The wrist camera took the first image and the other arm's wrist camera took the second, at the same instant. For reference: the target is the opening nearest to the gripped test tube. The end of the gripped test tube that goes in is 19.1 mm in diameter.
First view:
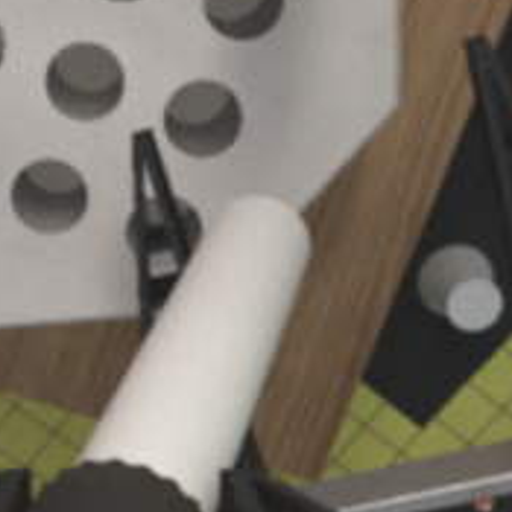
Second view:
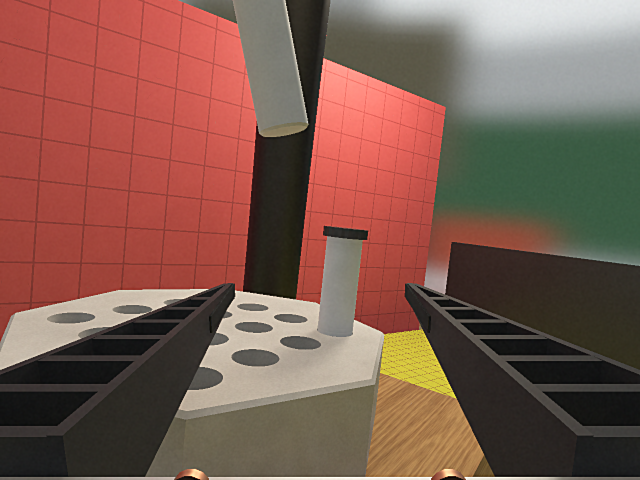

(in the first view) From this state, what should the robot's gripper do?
Swing the gripped test tube's back end 15.2° right and 7.1° toward the top of the picture, pivoting on its tip. Move the gripped test tube 6 mm left and 6 mm toward the top of the picture. Then guide it straight in.
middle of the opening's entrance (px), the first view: (202, 119)
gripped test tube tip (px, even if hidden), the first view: (259, 242)
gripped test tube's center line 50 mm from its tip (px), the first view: (202, 367)
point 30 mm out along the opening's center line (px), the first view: (210, 143)
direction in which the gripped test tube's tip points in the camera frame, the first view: [0.26, -0.44, 0.86]
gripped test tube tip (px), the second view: (284, 131)
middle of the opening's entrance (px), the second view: (255, 357)
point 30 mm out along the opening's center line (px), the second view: (262, 285)
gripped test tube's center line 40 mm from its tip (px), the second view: (263, 23)
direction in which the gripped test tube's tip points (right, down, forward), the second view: [0.19, 0.98, 0.10]
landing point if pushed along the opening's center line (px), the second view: (261, 364)
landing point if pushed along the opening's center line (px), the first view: (224, 142)
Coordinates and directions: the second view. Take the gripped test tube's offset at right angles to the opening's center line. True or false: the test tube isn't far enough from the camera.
True
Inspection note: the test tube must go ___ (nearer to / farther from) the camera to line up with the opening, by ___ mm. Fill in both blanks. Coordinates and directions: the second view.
Farther from, 8 mm
